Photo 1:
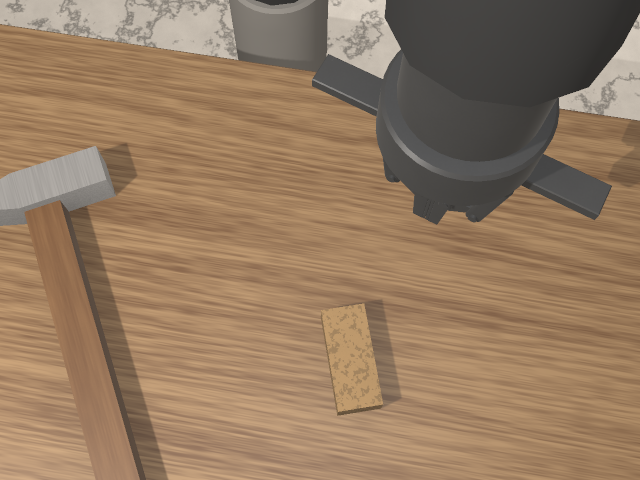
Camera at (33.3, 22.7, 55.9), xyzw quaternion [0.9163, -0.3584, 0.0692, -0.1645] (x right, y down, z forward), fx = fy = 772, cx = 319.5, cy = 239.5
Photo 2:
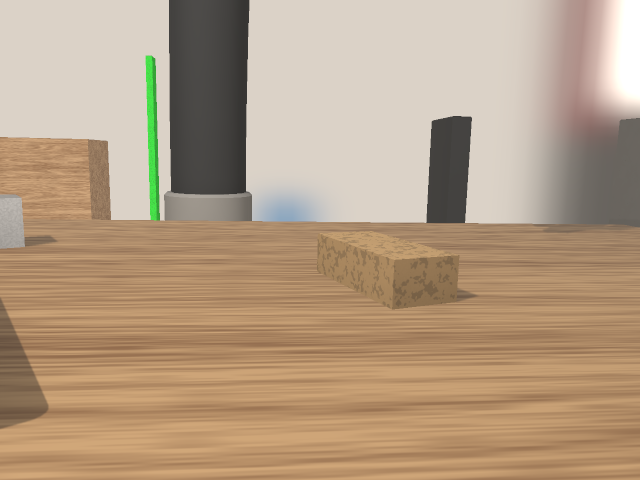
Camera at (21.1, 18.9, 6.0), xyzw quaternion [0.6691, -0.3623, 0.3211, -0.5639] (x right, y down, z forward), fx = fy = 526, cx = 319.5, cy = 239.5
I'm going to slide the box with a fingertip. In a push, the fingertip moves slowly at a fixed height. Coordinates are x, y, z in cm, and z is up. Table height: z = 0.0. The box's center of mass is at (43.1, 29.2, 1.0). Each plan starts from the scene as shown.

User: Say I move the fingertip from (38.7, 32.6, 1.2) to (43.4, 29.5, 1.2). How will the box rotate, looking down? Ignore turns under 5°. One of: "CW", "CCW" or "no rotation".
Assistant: CW

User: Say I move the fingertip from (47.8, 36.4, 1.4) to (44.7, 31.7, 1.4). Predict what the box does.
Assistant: It slides along with almost no turn.

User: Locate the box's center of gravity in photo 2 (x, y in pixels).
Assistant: (380, 264)

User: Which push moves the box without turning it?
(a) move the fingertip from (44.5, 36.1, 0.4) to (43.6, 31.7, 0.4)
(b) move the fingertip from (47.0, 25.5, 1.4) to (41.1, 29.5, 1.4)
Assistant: (a)

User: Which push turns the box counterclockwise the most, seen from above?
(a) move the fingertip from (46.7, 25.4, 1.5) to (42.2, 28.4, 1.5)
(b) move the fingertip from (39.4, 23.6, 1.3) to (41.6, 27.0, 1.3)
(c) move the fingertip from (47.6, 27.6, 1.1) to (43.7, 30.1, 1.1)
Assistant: (c)

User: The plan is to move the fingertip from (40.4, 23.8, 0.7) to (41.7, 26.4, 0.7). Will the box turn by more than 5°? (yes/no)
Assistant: no

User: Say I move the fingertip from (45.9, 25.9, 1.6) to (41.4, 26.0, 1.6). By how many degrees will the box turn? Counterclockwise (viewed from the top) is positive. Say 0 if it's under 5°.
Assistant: -25

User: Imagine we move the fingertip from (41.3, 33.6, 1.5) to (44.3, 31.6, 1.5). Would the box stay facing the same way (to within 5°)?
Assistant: No.

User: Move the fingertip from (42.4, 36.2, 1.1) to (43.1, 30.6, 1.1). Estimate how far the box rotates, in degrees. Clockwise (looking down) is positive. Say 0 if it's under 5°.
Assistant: 25
